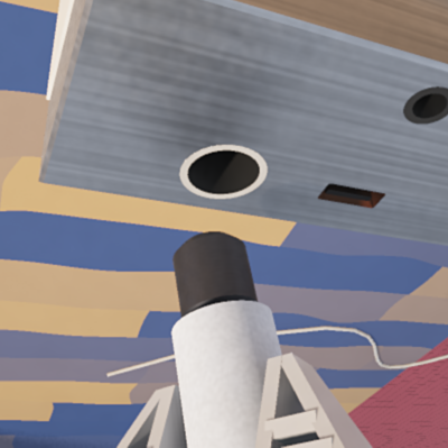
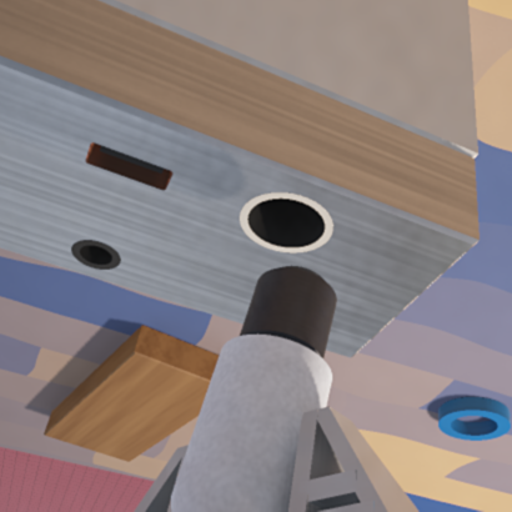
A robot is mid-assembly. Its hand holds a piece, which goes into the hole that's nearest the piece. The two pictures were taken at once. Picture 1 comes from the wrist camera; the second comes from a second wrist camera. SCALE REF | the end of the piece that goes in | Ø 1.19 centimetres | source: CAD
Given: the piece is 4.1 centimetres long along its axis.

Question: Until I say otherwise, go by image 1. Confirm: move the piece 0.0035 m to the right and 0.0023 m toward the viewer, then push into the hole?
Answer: Not yet. Swing the piece's tail end 6° to the left, pivoting on its tip. Then make that move, and push it straight in.

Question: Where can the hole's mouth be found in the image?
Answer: (223, 173)

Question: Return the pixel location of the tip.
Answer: (207, 245)

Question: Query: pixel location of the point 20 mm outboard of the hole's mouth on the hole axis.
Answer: (232, 275)

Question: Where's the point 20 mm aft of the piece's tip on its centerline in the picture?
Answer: (229, 362)

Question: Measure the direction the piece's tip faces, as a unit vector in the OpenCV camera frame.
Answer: [-0.23, -0.80, 0.56]

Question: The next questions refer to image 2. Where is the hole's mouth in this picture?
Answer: (286, 223)

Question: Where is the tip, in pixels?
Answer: (299, 283)

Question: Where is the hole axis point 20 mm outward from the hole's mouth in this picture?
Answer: (268, 332)

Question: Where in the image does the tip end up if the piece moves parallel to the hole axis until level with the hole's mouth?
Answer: (308, 216)

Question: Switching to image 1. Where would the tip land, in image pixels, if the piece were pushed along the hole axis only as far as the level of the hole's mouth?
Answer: (204, 182)
